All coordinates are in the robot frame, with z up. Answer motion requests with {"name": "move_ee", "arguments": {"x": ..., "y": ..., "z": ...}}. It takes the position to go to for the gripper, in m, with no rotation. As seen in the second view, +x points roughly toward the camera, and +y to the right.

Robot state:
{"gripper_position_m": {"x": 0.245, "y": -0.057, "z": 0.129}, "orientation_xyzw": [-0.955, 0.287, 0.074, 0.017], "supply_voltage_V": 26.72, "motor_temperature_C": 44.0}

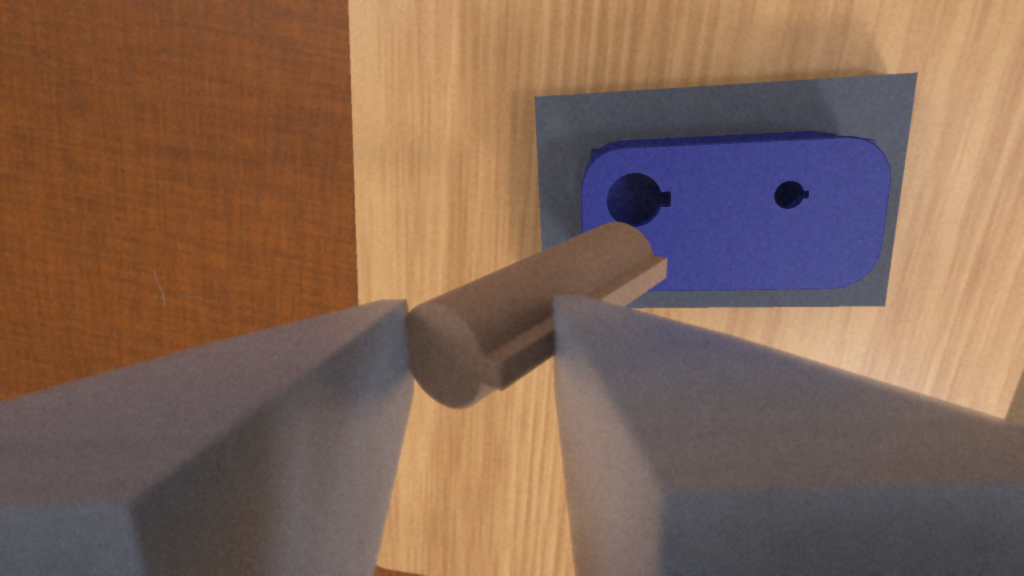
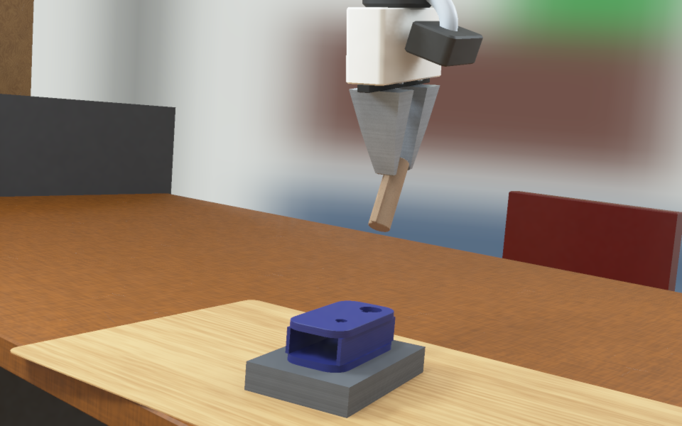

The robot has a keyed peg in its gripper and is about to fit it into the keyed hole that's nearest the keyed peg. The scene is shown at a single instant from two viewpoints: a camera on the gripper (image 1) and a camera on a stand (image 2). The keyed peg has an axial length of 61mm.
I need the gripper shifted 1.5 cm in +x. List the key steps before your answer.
Now at {"x": 0.245, "y": -0.057, "z": 0.129}
Move by {"x": 0.015, "y": 0.000, "z": 0.000}
x: 0.245 + 0.015 = 0.260
y: -0.057 + 0.000 = -0.057
z: 0.129 + 0.000 = 0.129
So: {"name": "move_ee", "arguments": {"x": 0.260, "y": -0.057, "z": 0.129}}
